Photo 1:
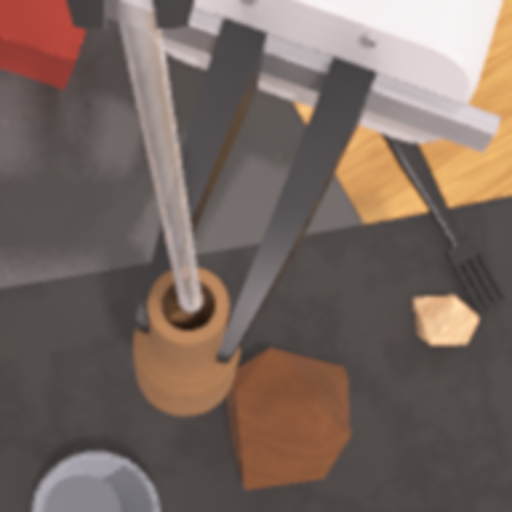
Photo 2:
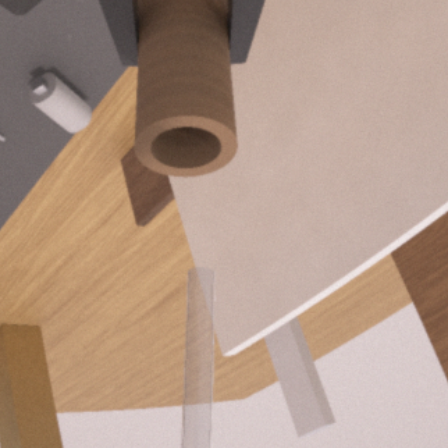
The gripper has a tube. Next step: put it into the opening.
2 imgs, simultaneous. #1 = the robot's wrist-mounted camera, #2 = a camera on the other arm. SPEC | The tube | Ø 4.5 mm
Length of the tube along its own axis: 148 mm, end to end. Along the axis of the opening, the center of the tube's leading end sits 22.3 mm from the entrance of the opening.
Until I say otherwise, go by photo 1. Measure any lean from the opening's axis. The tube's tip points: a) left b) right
b
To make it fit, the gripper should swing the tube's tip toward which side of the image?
Left
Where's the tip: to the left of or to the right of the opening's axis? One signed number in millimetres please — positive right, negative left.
0
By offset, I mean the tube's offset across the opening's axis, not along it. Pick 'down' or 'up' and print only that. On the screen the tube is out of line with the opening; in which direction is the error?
down
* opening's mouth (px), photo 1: (188, 305)
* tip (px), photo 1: (190, 300)
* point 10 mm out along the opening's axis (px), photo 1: (189, 293)
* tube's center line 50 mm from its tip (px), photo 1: (177, 228)
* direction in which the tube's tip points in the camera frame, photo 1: [0.08, 0.41, 0.91]
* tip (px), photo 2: (201, 272)
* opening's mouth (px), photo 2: (186, 148)
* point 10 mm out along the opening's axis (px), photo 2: (187, 196)
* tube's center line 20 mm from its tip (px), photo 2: (198, 389)
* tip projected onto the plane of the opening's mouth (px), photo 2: (197, 162)
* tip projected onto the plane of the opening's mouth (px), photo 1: (189, 325)
